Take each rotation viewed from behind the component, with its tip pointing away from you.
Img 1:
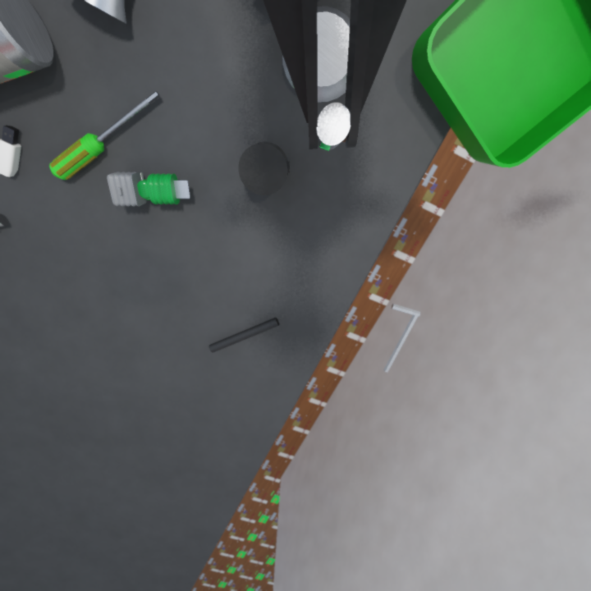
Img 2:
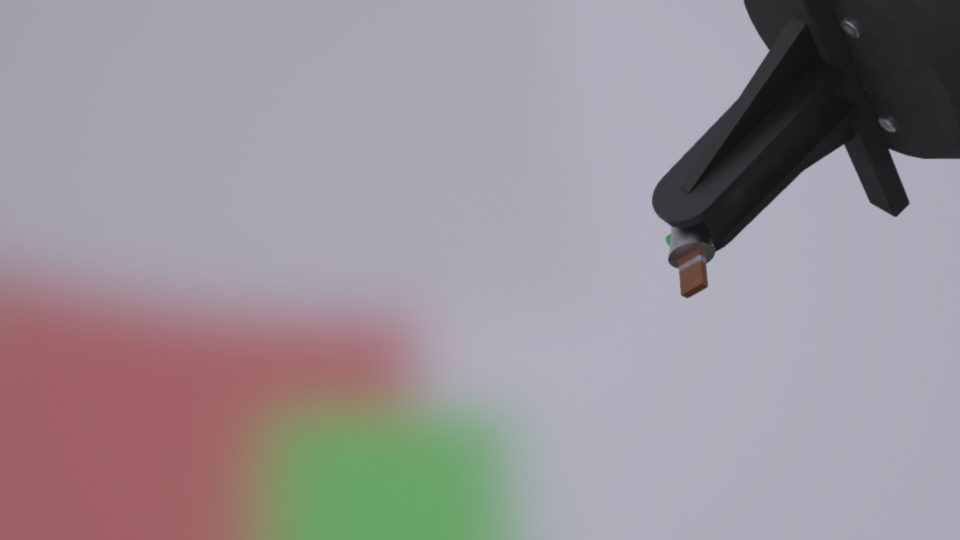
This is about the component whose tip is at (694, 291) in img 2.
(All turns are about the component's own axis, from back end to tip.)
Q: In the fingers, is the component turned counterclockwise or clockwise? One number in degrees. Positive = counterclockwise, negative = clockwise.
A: -22

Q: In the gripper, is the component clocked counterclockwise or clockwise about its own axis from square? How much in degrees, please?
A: clockwise, 22 deg

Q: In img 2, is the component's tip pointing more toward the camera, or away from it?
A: toward
